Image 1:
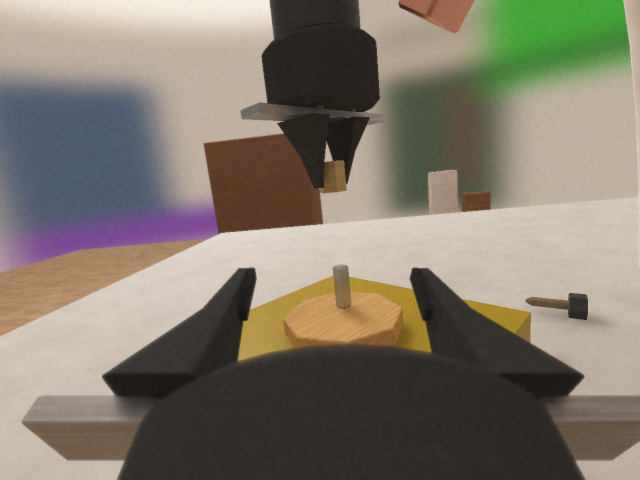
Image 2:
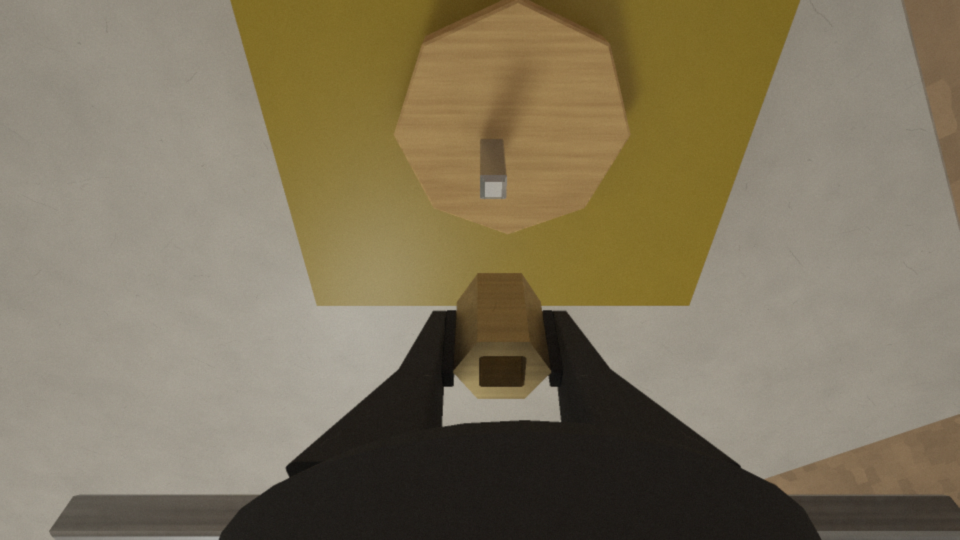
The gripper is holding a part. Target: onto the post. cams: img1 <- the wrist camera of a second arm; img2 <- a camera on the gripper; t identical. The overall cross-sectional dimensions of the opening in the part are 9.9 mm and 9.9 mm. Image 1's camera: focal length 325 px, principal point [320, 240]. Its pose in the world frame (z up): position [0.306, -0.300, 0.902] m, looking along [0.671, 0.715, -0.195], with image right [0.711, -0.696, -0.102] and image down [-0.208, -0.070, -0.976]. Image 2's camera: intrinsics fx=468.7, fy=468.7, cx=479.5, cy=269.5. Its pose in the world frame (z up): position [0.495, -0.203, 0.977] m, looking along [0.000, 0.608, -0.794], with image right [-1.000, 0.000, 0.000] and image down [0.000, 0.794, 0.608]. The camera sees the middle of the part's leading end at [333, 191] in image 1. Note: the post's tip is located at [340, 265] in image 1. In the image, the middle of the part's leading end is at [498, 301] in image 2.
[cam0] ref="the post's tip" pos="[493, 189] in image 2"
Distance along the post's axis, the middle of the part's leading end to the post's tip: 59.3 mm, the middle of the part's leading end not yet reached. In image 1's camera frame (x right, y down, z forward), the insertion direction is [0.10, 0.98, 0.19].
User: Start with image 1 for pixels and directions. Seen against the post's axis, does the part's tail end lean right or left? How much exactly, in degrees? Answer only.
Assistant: 0 deg
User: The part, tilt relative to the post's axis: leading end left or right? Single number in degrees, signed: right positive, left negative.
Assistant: 0
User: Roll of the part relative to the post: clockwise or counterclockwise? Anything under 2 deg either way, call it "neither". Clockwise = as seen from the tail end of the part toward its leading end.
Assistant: neither
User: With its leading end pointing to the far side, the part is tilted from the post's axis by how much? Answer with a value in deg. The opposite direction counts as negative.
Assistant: 0
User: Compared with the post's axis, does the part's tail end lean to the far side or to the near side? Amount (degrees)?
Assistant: 0 deg
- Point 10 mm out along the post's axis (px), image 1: [339, 253]
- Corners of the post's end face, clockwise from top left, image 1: [333, 266], [339, 263], [346, 264], [340, 267]
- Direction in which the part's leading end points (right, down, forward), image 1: [0.10, 0.98, 0.19]
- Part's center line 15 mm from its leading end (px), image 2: [500, 345]
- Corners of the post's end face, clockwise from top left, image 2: [482, 179], [504, 179], [504, 199], [482, 199]
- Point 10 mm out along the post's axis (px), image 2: [494, 203]
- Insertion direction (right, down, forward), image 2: [0.00, -0.61, 0.79]
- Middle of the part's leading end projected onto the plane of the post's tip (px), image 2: [493, 189]
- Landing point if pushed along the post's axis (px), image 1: [340, 265]
